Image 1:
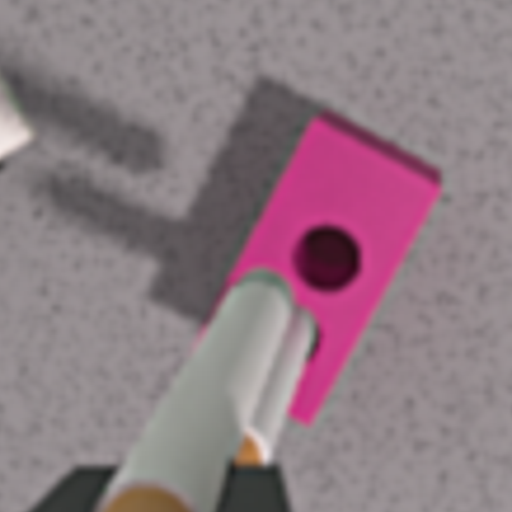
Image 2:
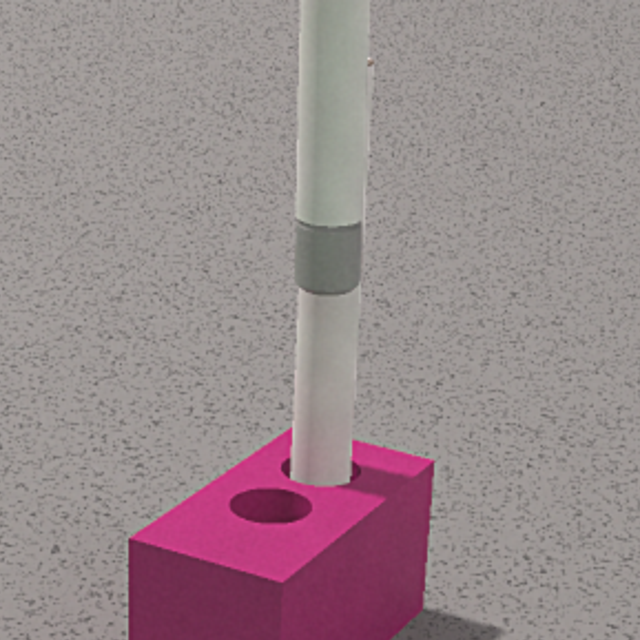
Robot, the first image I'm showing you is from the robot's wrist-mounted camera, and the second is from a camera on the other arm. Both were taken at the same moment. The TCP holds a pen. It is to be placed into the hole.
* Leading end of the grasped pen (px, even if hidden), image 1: x=263, y=297
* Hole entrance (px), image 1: x=327, y=259
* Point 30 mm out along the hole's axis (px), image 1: x=312, y=293
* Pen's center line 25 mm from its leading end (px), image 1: x=244, y=336
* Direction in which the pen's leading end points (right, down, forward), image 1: [0.00, -0.23, 0.97]
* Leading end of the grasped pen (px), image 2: x=327, y=287
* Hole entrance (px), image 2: x=270, y=505
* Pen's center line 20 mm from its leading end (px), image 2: x=330, y=157
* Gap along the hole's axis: 37.3 mm
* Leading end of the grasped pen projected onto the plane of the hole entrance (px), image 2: x=316, y=510
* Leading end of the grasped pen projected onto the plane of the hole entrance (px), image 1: x=288, y=253

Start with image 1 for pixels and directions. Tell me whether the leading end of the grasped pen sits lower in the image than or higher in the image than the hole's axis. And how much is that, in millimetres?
1.0 mm higher
